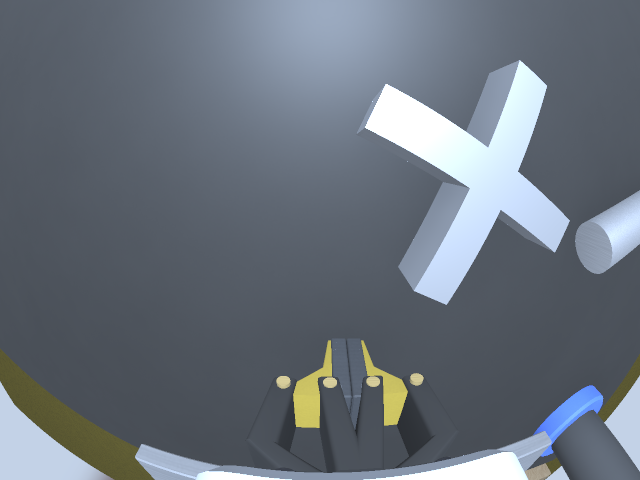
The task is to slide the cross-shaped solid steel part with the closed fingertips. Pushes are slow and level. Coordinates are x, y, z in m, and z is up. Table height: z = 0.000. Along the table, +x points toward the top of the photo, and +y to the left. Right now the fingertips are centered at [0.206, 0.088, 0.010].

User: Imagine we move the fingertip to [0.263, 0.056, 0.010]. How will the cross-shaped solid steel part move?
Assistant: It slides along with almost no turn.

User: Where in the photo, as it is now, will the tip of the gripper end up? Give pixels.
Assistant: [439, 228]

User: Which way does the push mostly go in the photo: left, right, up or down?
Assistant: up

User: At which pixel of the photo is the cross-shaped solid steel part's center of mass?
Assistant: [479, 176]

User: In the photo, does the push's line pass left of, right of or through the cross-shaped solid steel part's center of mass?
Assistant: Through it

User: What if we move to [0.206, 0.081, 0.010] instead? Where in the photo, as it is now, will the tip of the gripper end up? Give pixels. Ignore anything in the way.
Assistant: [361, 357]
